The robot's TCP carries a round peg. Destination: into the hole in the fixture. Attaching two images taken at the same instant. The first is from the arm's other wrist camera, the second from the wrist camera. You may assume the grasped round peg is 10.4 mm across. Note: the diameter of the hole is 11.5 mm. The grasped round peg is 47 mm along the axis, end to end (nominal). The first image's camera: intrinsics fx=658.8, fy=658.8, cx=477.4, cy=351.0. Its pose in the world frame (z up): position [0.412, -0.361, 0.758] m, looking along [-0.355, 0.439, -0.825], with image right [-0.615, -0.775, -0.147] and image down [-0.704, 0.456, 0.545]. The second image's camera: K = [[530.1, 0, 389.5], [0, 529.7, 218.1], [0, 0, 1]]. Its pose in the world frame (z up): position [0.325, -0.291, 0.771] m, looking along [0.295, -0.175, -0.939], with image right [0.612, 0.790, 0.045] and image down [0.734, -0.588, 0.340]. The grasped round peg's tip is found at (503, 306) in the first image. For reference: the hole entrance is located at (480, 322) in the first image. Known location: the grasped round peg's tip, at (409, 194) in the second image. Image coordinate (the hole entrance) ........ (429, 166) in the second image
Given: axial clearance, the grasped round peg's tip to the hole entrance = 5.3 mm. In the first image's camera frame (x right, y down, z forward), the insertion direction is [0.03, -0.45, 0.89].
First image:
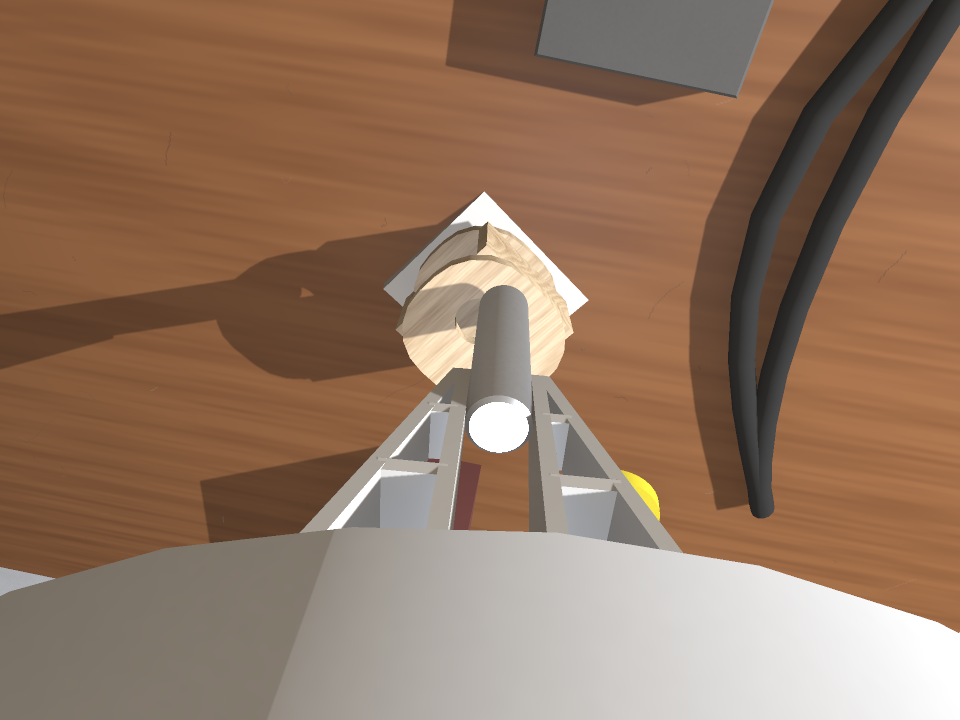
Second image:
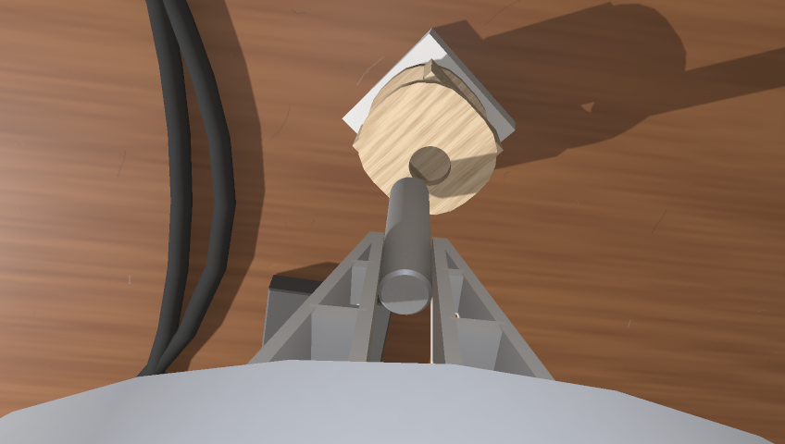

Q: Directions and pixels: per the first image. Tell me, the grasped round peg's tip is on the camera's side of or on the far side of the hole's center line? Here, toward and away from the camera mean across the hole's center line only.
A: camera's side

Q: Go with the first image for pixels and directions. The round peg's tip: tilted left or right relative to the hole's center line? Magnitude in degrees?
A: right, 1 degree
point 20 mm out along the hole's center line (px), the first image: (477, 363)
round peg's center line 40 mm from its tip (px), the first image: (499, 403)
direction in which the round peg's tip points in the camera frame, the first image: [0.05, -0.45, 0.89]
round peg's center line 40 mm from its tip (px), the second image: (405, 274)
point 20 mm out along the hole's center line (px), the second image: (429, 196)
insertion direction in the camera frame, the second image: [0.07, -0.44, 0.89]
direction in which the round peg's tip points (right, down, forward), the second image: [0.05, -0.45, 0.89]
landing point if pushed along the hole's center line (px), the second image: (410, 186)
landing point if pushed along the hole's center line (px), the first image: (503, 297)
